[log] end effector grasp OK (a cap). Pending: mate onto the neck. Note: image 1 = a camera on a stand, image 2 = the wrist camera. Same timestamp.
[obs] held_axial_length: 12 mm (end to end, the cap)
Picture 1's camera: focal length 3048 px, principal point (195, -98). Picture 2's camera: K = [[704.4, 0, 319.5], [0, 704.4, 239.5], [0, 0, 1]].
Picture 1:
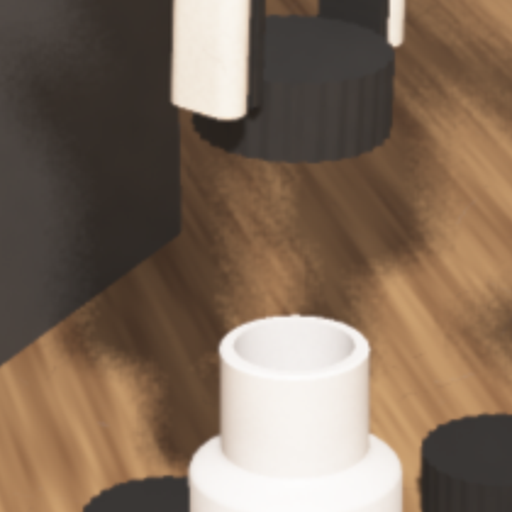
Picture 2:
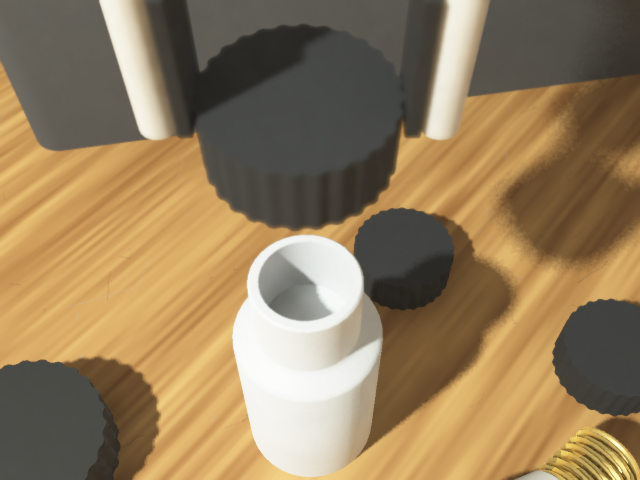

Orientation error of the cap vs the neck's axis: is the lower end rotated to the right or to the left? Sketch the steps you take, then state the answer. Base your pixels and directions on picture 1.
Lower end at (291, 125)
10 mm back along its center line: (294, 60)
If it were straight, that would be at (291, 59)
The difference has a component of 3.0 px to the right
At about 7.03 px/mm, that's 3.0 / 7.03 = 0.4 mm
Its top leans asin(0.4 / 10) = 2° that way, so its lower end points to the left
=> Left
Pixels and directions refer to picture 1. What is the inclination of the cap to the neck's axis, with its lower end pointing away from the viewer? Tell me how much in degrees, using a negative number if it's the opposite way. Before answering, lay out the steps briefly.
If it were straight, the cap would be seen about 70° from end-on
It's seen about 68° from end-on
Its top leans 70 - 68 = 2° toward the viewer, so its lower end points away from the viewer
=> 2
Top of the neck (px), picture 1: (294, 345)
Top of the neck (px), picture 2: (305, 279)
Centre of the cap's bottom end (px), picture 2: (300, 151)
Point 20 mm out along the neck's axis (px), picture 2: (302, 212)
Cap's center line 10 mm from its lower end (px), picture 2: (298, 103)
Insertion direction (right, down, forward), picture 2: [0.01, 0.60, 0.80]
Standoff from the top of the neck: 34.1 mm
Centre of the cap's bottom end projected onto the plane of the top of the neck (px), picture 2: (305, 279)
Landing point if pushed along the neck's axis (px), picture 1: (293, 345)
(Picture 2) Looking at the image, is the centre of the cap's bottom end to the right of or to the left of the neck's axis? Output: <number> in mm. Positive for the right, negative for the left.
0.0
